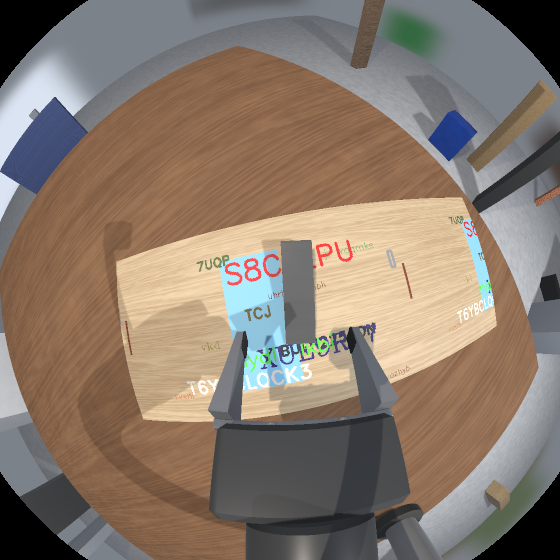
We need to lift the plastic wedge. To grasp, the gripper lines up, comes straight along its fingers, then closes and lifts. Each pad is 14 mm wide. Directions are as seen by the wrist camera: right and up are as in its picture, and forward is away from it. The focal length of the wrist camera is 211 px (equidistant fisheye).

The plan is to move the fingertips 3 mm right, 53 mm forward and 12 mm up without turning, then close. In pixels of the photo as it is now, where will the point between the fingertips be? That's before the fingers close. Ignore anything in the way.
(296, 308)

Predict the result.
It's held firmly, and lifts cleanly.

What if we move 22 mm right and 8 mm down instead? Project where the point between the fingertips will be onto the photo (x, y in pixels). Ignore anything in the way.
(327, 345)

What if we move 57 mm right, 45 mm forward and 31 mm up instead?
(353, 289)

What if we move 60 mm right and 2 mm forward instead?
(374, 331)
